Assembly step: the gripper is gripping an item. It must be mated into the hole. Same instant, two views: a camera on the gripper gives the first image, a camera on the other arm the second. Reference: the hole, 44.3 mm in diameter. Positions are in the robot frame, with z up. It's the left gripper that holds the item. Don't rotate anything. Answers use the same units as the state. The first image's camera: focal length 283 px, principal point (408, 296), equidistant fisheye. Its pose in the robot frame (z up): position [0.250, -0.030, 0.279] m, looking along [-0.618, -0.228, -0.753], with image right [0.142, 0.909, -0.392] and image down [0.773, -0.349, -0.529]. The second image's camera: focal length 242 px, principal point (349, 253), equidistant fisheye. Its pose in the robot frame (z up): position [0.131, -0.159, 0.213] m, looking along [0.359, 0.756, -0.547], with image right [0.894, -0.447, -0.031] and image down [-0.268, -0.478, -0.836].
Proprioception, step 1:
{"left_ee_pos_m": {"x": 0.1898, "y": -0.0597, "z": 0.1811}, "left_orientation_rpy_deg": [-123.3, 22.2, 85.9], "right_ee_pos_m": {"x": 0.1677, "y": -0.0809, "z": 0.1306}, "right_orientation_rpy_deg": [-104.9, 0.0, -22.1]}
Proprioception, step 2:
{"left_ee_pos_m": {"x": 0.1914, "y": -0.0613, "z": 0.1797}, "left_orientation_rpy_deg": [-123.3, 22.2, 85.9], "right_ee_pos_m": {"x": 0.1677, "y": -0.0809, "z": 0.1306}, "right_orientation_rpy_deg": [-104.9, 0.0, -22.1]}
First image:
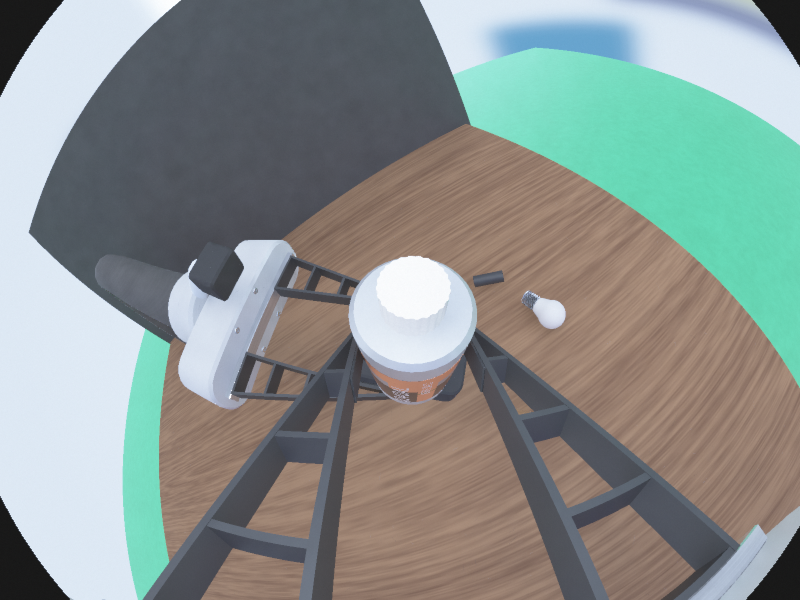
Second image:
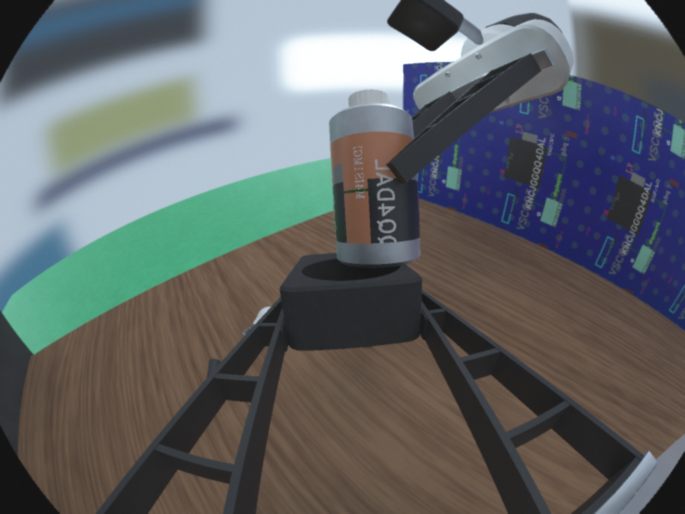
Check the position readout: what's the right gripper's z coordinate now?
0.1306
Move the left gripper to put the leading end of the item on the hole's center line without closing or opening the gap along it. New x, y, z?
{"x": 0.1735, "y": -0.0658, "z": 0.1844}
